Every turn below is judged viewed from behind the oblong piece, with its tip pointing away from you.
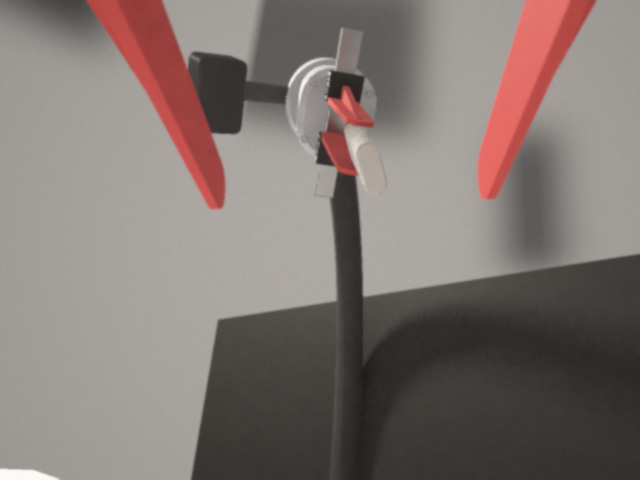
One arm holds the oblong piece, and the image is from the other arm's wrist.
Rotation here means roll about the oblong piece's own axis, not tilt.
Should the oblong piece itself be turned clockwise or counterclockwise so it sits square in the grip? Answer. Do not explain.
Counterclockwise

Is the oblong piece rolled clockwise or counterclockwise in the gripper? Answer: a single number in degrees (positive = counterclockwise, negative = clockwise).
-26
